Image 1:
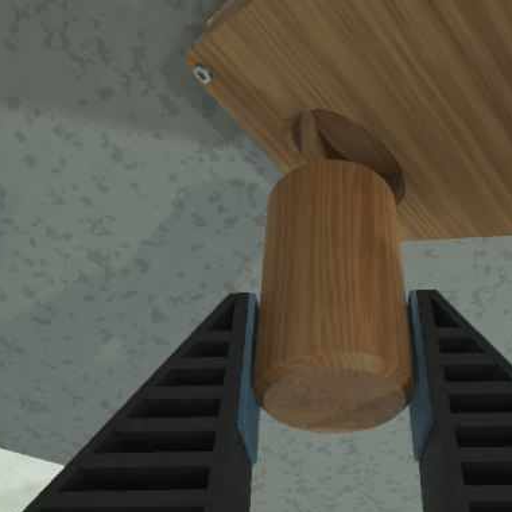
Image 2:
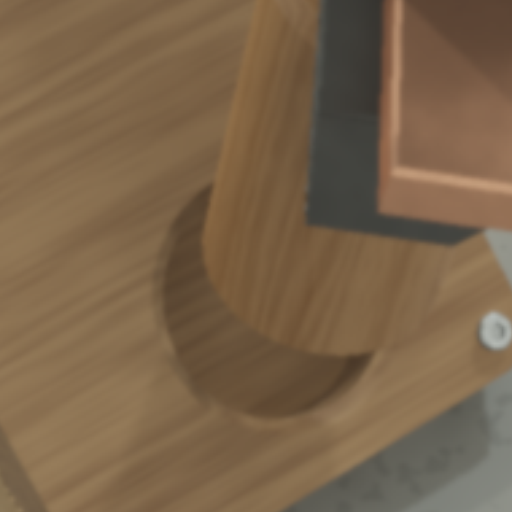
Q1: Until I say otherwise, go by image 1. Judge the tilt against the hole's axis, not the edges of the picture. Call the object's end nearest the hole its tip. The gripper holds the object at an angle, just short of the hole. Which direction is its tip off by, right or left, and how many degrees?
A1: Left, 22 degrees
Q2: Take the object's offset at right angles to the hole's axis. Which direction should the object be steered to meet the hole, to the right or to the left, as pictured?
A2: It should be steered to the left.
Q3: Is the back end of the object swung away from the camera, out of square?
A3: No
